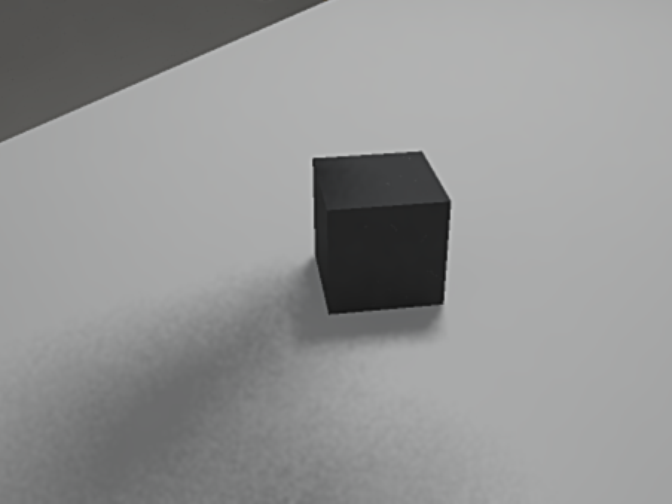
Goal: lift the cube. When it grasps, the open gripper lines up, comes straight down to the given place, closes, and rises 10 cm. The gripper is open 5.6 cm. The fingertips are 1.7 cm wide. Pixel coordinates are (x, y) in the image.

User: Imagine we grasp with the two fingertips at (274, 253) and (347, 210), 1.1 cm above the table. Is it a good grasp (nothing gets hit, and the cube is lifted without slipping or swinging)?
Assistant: No.
